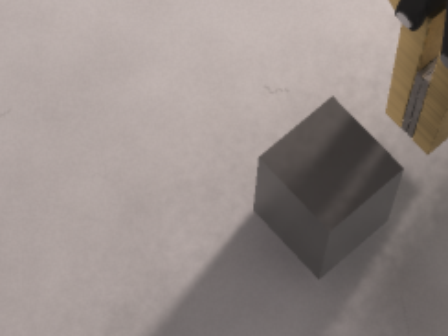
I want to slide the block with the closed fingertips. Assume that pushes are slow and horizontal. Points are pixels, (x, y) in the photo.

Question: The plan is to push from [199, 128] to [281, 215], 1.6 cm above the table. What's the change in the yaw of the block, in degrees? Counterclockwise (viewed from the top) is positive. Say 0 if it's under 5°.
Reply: 42
